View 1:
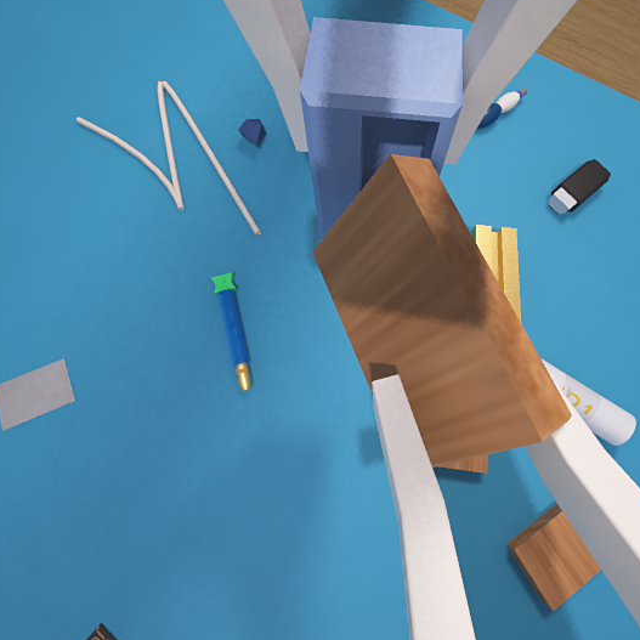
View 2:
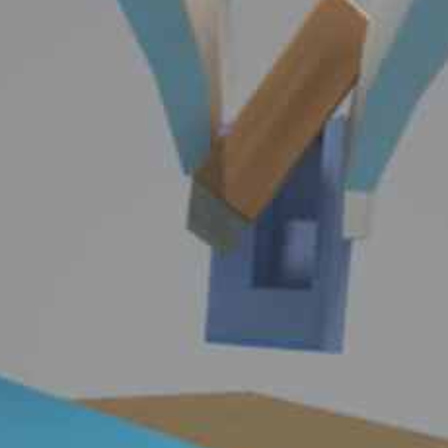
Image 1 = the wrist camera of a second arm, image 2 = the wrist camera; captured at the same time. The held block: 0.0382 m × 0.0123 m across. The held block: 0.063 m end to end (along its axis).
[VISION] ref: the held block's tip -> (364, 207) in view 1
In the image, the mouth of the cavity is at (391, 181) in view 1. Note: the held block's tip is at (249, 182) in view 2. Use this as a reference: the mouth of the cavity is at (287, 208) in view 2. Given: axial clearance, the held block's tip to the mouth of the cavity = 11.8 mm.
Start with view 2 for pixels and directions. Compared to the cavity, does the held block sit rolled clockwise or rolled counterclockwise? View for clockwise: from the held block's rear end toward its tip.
clockwise

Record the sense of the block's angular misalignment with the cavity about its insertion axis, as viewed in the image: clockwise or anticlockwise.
clockwise

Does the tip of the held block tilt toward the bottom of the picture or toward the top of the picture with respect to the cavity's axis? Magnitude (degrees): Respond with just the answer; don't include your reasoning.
up, 5.5 deg

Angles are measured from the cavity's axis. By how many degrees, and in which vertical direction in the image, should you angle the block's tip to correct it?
5.5° down

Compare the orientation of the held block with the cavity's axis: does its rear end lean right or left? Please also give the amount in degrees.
right, 27.4 deg

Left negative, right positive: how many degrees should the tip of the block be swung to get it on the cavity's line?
27.4°

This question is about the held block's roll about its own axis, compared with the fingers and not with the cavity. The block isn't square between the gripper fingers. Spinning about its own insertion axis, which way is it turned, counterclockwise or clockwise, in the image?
clockwise

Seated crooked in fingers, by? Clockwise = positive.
+31.6°

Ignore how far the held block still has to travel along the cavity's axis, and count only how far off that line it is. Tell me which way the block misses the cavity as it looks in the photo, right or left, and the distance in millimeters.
Left, 6 millimeters

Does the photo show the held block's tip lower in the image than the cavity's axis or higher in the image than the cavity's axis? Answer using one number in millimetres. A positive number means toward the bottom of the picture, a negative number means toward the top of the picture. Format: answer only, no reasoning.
-4
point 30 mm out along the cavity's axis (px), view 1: (385, 281)
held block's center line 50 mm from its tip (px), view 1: (453, 393)
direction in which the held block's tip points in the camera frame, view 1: [-0.39, -0.88, 0.28]
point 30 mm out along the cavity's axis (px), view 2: (246, 175)
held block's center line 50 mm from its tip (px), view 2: (280, 127)
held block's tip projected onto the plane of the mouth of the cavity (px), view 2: (264, 195)
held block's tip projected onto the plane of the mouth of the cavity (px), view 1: (367, 170)

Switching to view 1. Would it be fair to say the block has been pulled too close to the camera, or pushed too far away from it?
pulled

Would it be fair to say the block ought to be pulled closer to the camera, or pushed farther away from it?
pushed
